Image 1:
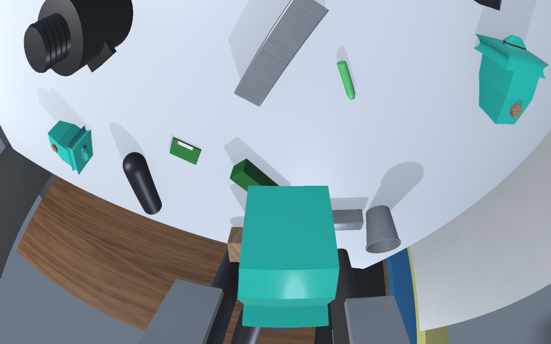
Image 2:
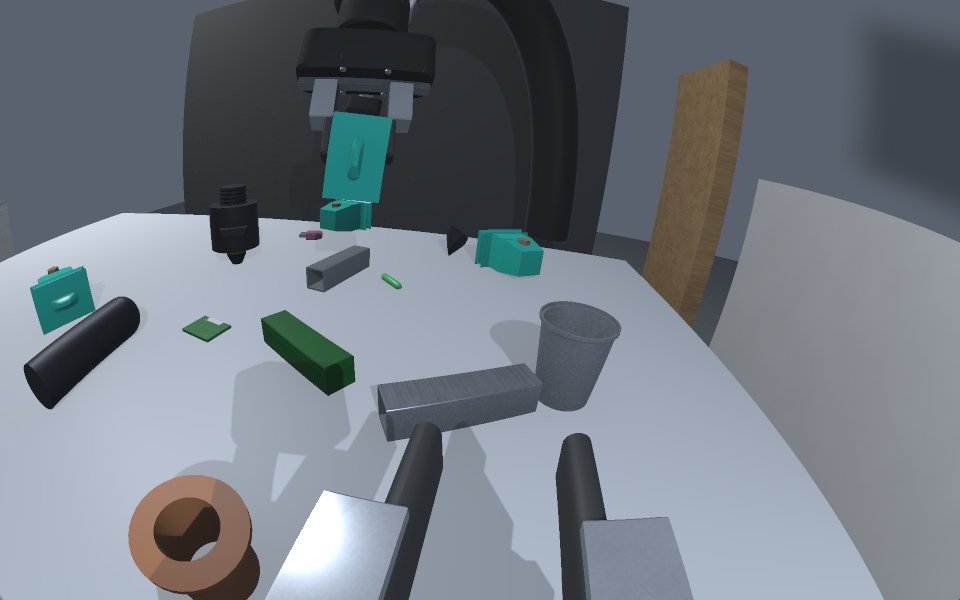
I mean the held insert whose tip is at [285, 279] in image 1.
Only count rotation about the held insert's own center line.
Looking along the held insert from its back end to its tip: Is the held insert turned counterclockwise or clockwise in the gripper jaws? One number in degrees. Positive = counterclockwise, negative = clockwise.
4.7
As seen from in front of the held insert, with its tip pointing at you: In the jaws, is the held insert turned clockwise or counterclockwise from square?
clockwise
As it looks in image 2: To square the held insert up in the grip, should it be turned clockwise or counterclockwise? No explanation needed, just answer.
counterclockwise
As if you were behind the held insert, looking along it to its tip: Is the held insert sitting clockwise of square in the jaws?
no
